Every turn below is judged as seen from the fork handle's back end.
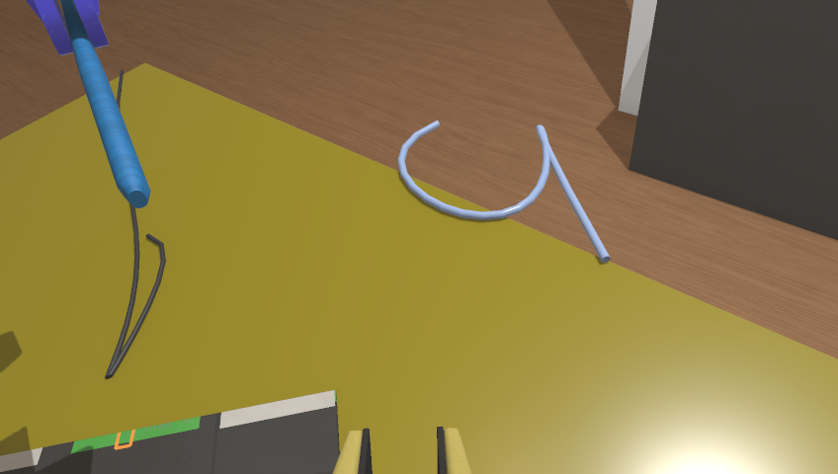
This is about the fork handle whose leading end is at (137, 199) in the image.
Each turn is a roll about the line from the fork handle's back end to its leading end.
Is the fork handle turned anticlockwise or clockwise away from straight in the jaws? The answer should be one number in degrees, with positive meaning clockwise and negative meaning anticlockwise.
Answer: 8
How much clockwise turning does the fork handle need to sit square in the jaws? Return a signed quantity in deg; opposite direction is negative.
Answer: -8
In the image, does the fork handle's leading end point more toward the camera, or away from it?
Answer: toward
